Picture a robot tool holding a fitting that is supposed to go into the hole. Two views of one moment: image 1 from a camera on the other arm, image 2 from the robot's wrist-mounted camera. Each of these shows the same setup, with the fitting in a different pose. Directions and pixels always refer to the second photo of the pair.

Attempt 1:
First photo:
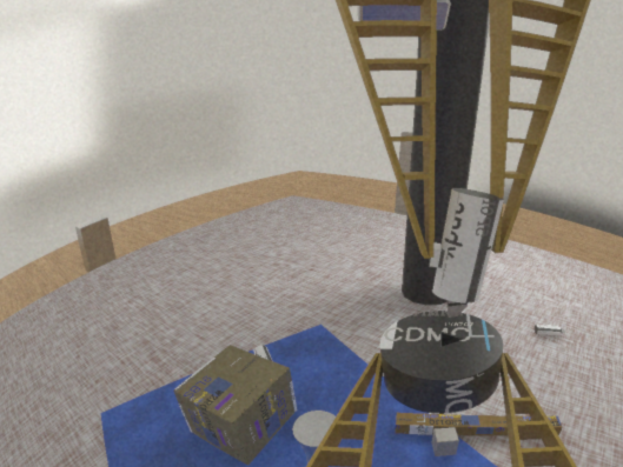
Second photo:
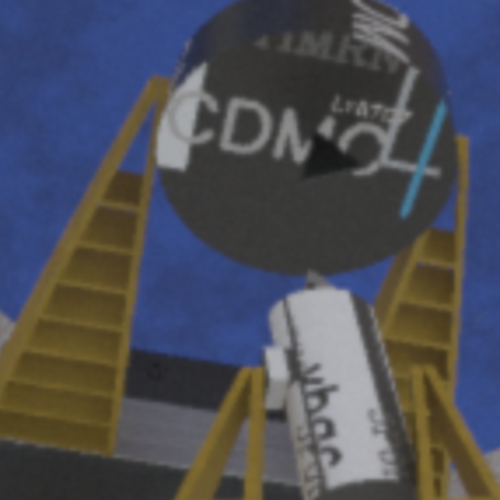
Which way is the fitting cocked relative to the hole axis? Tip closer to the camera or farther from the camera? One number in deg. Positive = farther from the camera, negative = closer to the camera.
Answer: -1.5
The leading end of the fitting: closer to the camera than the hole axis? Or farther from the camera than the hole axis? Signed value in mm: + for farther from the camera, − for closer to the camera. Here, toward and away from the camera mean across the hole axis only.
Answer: +10.4
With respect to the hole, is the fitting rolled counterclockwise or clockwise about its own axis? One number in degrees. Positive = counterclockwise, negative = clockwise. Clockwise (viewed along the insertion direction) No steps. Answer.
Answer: +0.9
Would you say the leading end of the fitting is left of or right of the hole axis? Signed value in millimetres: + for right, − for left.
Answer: -1.8
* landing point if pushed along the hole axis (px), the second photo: [314, 211]
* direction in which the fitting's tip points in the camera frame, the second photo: [-0.20, -0.73, 0.65]

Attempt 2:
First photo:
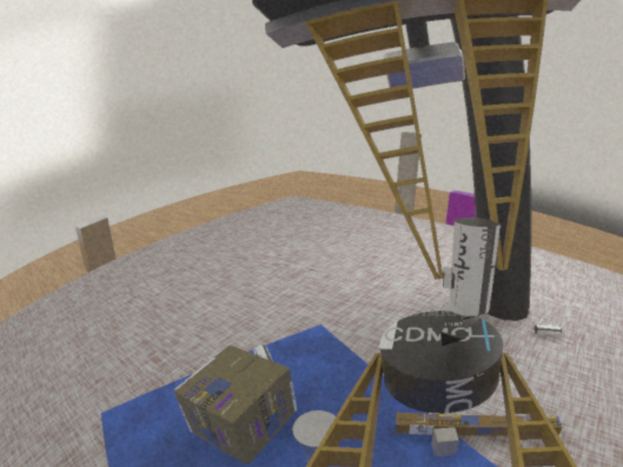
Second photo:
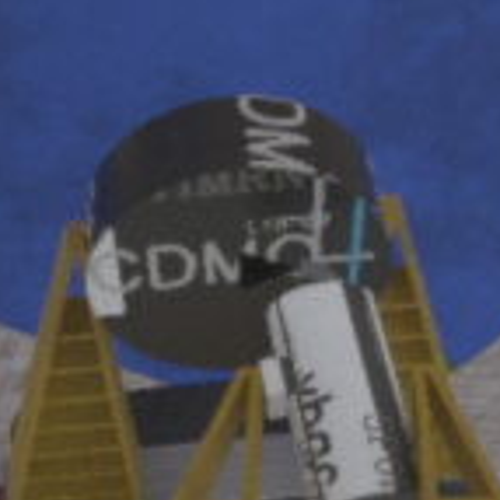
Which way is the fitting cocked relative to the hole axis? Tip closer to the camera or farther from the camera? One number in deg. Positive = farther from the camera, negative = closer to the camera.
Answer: -0.9
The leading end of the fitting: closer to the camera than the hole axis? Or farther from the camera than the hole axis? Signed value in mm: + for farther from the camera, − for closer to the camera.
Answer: -3.5
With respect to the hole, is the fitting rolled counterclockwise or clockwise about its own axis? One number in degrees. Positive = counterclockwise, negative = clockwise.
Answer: +2.6
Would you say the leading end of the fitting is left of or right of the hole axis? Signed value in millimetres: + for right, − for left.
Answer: +7.7
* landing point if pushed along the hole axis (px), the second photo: [306, 250]
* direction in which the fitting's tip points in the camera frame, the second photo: [-0.22, -0.81, 0.54]

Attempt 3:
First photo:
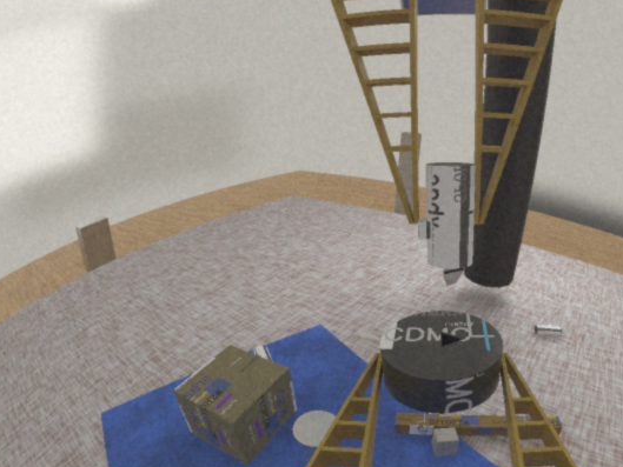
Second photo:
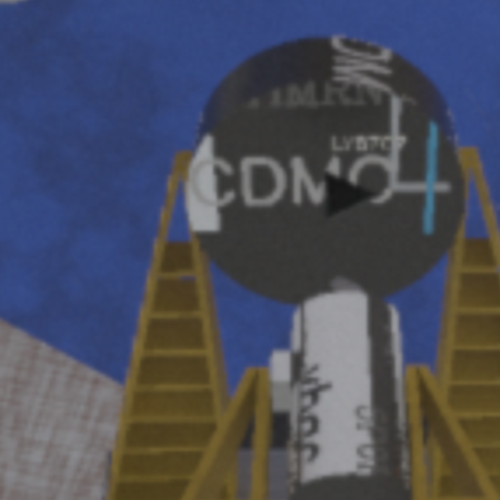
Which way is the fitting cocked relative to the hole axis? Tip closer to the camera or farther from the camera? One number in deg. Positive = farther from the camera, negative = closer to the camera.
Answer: 0.0
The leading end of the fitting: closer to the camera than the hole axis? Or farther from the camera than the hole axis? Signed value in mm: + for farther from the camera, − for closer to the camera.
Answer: 0.0
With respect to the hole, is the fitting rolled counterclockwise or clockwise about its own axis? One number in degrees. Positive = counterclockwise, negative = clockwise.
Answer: 0.0
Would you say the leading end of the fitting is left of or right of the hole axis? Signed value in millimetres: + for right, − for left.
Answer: 0.0
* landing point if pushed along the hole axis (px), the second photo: [343, 196]
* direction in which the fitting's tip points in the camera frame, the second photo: [-0.03, -0.70, 0.72]
